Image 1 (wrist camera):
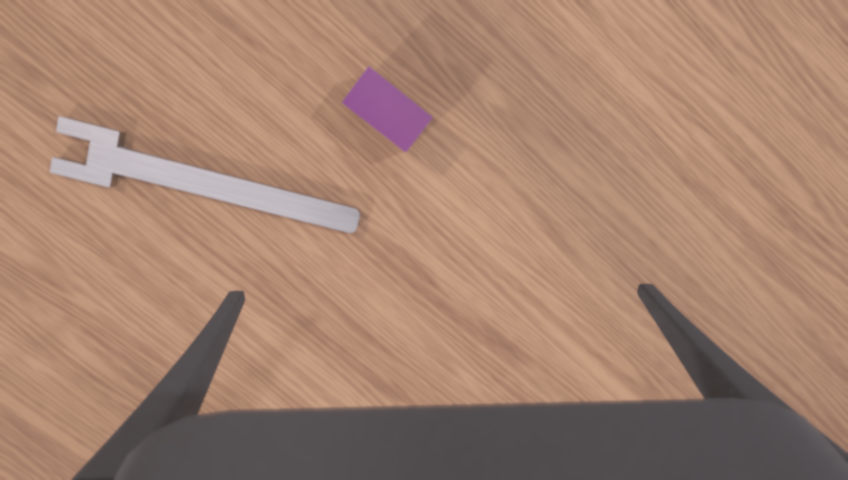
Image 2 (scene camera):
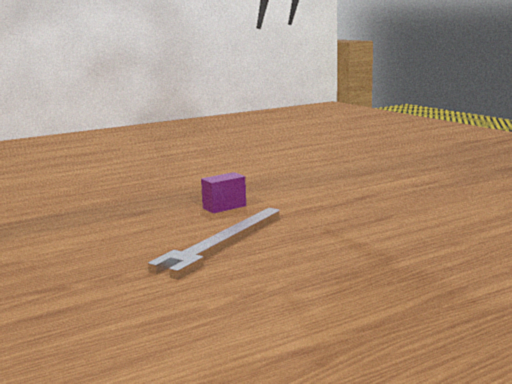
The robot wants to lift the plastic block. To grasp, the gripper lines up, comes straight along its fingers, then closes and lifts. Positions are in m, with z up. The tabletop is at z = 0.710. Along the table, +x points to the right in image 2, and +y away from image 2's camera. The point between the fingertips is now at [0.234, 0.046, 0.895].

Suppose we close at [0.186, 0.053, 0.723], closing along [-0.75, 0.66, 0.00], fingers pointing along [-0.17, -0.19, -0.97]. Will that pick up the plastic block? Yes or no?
Yes
